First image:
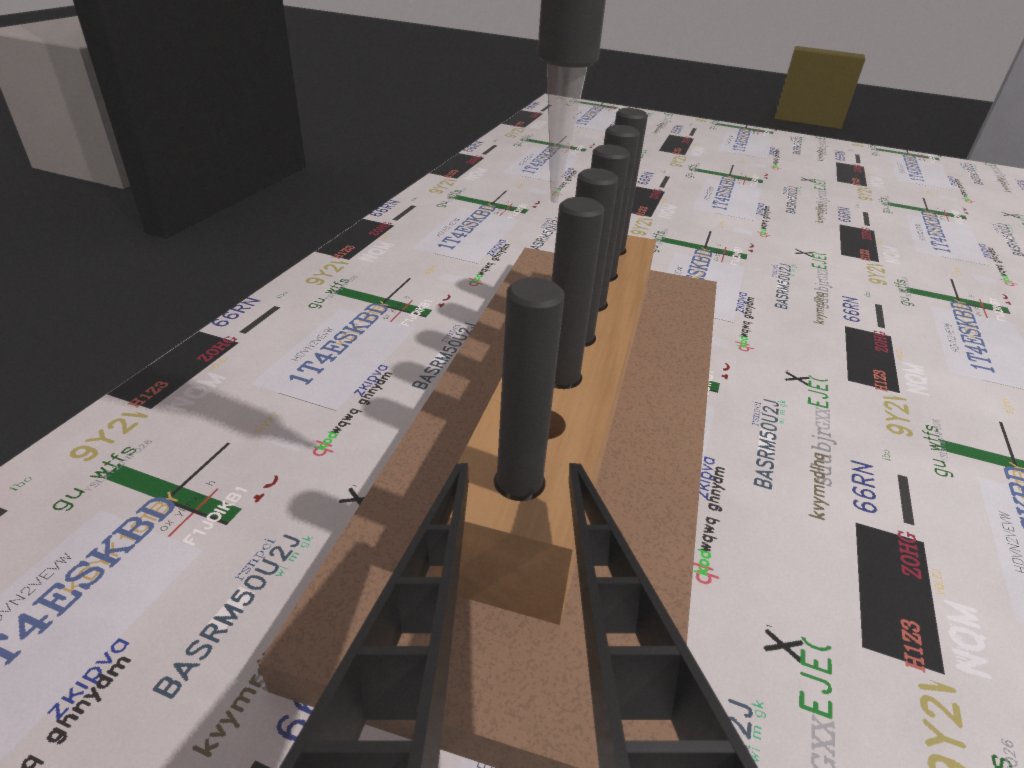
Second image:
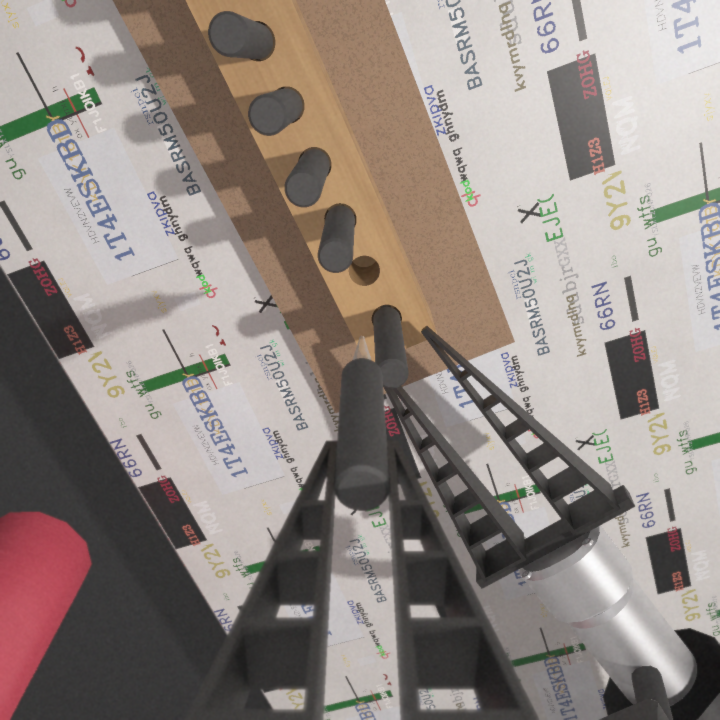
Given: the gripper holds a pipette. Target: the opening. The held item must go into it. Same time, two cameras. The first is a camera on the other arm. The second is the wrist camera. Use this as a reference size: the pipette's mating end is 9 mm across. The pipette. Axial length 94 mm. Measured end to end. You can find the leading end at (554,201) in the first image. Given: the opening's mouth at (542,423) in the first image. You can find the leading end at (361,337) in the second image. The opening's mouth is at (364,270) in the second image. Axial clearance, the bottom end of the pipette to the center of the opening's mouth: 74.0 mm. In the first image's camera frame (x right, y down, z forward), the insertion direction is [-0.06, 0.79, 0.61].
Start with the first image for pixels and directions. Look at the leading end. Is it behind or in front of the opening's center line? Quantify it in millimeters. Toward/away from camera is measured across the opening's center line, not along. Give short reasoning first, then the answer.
The first image: leading end at (554,201), opening at (542,423)
The second image: leading end at (361,337), opening at (364,270)
Let g be the gap along the axis, d the offset away from the first image's camera, and s the offset to the right in the first image
s ≈ -2.9 mm
In the first image it looks 54.6 mm out along the axis: 0.76 g + 0.65 d + 0.01 s = 54.6
In the second image it looks 24.6 mm out along the axis: 0.29 g - 0.79 d - 0.54 s = 24.6
Solving: g = 73.7 mm, d = -2.1 mm
Answer: 2.1 mm in front
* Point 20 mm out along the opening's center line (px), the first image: (547,373)
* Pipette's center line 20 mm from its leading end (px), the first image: (562,116)
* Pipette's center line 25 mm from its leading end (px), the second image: (361,366)
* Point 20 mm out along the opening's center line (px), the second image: (364,283)
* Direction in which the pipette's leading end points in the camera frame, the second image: [0.00, -0.42, 0.91]
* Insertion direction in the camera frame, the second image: [0.00, -0.42, 0.91]
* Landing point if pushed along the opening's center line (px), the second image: (361,277)
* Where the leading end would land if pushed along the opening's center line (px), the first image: (532,427)
